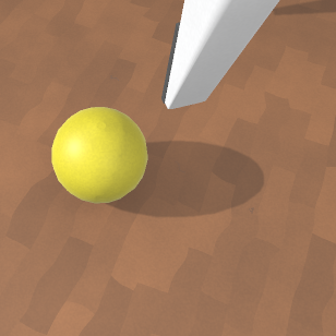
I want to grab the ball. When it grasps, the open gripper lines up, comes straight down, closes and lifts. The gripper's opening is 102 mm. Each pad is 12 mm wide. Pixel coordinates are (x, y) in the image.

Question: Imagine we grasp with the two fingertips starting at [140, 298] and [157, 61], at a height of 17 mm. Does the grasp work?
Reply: No.
